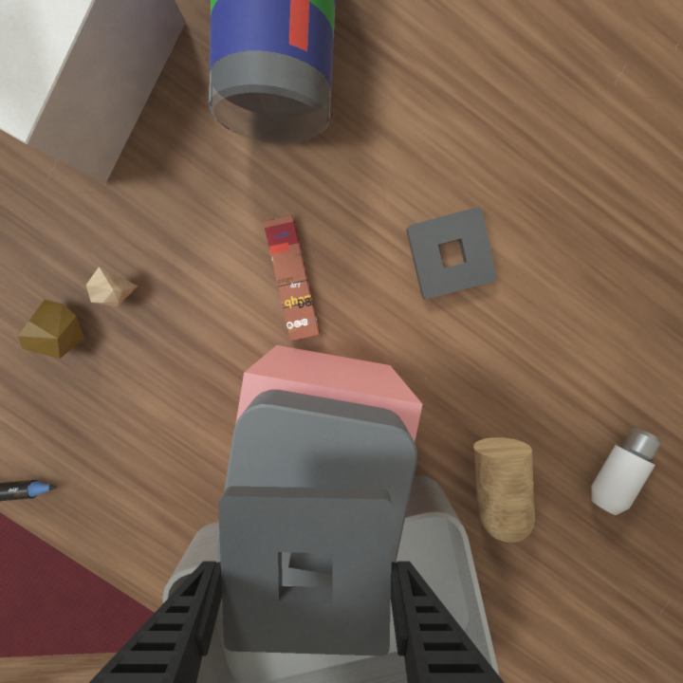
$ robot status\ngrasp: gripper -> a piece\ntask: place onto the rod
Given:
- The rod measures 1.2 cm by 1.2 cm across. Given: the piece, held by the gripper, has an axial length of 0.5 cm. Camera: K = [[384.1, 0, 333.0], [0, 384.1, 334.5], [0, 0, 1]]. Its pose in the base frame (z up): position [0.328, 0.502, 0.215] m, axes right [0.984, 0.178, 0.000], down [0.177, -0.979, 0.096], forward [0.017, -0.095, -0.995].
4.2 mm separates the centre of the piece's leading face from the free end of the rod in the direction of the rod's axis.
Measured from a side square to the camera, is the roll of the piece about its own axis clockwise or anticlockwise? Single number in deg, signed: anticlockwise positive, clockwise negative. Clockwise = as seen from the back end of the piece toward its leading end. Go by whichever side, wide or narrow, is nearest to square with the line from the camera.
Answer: 8

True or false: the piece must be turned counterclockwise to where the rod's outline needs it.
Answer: False

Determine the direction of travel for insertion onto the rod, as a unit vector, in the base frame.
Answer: [0.00, 0.00, -1.00]

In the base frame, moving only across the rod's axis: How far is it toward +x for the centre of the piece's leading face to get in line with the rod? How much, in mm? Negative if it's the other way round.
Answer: 1.5

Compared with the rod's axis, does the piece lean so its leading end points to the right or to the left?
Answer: right

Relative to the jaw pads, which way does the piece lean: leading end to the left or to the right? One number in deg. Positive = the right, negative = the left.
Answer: 2

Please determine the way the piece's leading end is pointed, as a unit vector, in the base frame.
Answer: [0.03, 0.03, -1.00]

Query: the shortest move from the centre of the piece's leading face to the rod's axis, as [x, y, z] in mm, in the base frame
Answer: [1.5, 0.8, 0.0]

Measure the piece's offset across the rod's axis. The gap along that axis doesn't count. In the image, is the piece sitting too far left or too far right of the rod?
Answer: Left

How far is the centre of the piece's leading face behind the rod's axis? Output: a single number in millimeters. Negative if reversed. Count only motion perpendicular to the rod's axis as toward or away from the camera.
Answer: 0.7

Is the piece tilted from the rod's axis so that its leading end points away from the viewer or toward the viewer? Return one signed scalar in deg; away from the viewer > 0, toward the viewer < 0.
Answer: -2

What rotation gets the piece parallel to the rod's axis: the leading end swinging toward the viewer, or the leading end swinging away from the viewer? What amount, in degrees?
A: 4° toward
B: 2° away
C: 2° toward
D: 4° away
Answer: B

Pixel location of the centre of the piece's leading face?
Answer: [307, 563]

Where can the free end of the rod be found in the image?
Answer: [314, 550]

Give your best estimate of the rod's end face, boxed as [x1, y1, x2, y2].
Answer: [288, 525, 341, 575]

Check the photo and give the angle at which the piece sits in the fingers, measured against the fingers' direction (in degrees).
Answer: 18°

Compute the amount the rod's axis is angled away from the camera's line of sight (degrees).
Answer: 35°

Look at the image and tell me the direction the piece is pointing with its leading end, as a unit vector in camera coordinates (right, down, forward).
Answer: [0.03, -0.12, 0.99]

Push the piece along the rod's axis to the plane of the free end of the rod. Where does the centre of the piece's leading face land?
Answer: [308, 552]

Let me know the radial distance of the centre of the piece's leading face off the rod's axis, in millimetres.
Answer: 1.7 mm
